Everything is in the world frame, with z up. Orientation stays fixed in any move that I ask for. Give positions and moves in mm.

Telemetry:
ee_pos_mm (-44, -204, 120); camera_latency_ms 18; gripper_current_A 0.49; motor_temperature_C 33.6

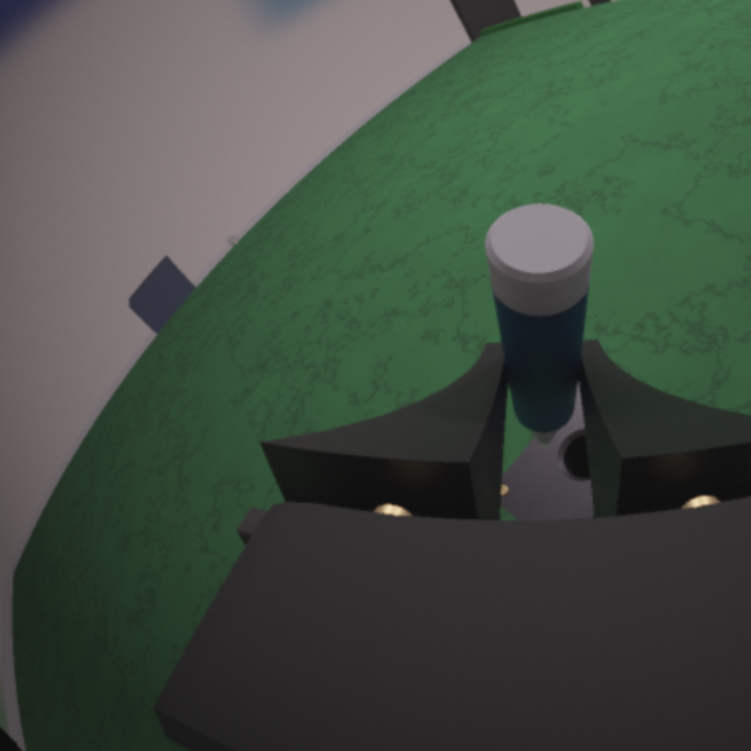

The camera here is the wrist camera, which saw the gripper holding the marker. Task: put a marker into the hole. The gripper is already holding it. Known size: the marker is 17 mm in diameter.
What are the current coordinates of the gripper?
(-44, -204, 120)

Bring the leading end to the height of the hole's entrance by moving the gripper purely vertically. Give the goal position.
(-44, -204, 94)
